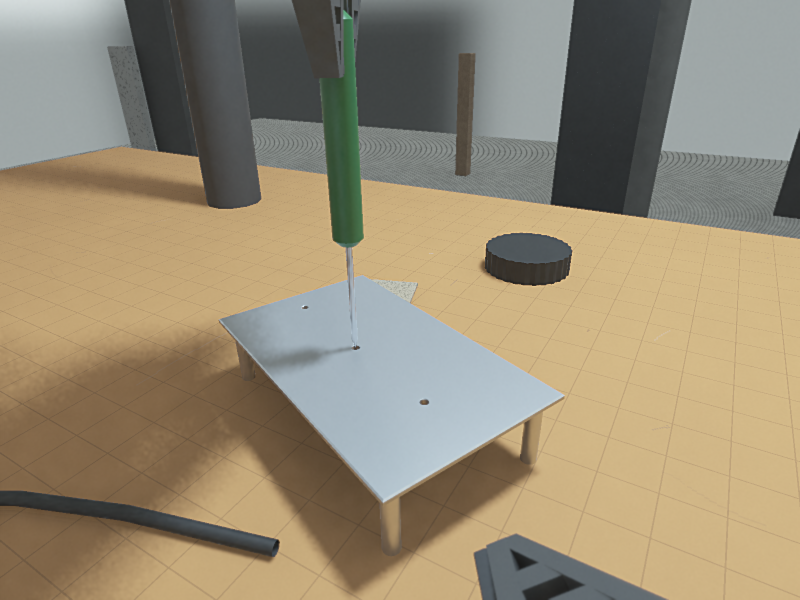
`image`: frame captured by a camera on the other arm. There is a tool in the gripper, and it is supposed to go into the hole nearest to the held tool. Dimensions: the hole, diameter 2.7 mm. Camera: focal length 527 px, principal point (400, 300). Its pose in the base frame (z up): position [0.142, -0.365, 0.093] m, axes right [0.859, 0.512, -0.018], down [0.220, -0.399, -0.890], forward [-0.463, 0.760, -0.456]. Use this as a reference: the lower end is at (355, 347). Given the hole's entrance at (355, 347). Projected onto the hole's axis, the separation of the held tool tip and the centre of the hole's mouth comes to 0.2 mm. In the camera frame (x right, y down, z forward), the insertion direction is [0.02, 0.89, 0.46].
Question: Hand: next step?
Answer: It's lined up and straight, so guide it straight in.

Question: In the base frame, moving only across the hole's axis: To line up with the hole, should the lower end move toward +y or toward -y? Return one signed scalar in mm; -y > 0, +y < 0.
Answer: -0.1

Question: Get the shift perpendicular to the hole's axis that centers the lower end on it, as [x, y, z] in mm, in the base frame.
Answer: [0.1, 0.1, 0.0]

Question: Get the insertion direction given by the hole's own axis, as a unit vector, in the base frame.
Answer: [0.00, 0.00, -1.00]
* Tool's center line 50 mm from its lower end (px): (345, 196)
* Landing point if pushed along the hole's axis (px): (355, 347)
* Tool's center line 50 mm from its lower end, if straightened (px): (345, 196)
